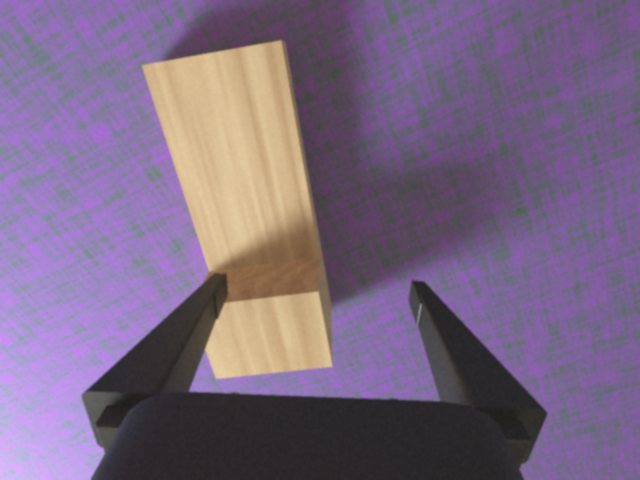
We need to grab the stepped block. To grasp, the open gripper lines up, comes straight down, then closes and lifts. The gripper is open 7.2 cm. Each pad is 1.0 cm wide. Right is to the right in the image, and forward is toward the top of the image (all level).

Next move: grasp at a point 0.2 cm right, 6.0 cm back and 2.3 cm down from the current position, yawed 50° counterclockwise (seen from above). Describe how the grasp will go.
The fingers miss it, and close on air.
